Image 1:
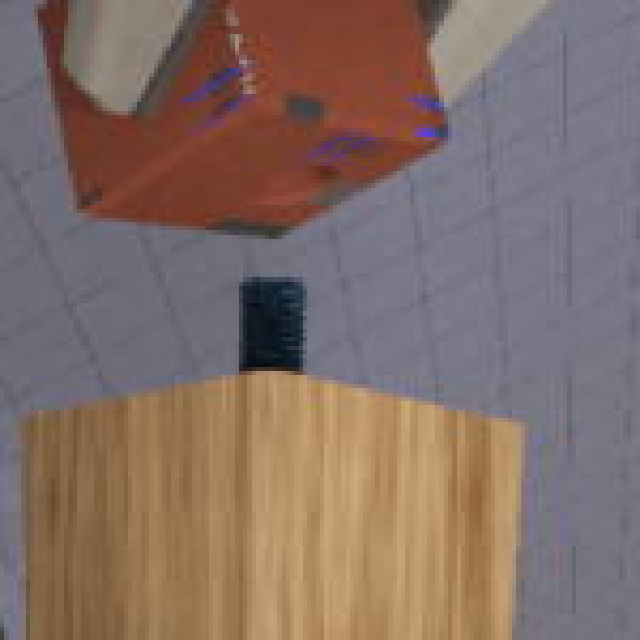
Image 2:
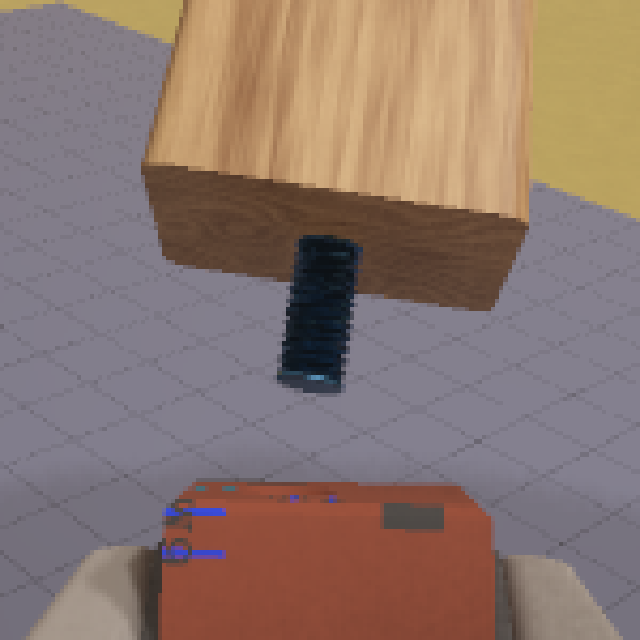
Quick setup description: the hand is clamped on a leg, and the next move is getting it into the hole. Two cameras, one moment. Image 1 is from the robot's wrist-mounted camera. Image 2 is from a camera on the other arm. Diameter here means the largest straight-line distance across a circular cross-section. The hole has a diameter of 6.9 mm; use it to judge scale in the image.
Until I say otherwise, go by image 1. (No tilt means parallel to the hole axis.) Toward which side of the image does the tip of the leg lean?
Right

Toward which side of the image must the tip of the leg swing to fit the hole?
Left

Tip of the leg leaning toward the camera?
Yes

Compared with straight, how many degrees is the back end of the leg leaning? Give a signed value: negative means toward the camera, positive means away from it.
+2°

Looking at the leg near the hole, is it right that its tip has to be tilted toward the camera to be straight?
No

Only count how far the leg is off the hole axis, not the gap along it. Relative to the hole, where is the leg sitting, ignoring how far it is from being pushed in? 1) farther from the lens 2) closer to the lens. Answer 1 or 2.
1

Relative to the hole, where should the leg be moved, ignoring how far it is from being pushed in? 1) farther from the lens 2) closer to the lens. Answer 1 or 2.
2

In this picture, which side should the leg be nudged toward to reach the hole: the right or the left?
It should be nudged toward the right.

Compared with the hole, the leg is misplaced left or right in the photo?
Left
